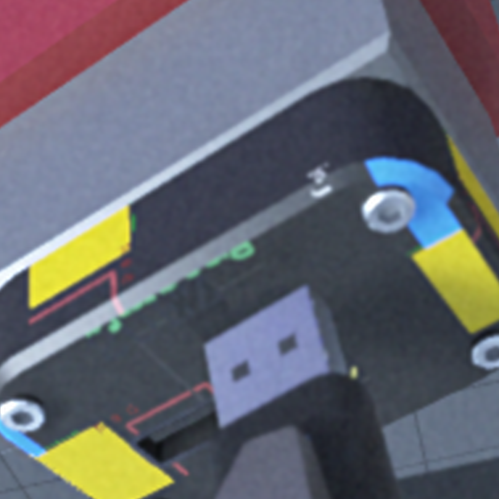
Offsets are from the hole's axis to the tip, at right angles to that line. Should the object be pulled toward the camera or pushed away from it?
pushed
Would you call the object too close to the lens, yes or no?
Yes
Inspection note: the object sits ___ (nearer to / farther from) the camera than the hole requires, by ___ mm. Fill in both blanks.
Nearer to, 20.4 mm
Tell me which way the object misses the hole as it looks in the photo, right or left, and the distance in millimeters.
Right, 8.9 millimeters
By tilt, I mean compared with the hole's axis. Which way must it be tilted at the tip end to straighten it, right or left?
right
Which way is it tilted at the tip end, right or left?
left
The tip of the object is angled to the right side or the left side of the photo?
It is angled to the left side.
